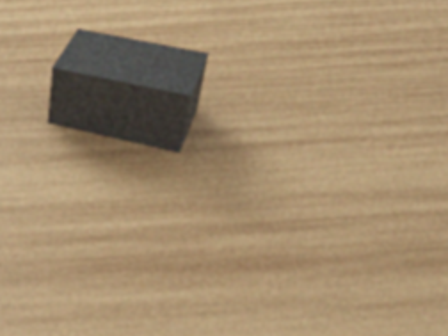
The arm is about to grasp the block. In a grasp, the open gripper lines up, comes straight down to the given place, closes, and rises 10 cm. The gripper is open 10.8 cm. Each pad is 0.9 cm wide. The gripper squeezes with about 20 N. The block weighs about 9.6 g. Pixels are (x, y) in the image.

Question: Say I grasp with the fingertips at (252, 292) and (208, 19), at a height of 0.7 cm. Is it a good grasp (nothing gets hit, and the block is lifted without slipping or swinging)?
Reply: No
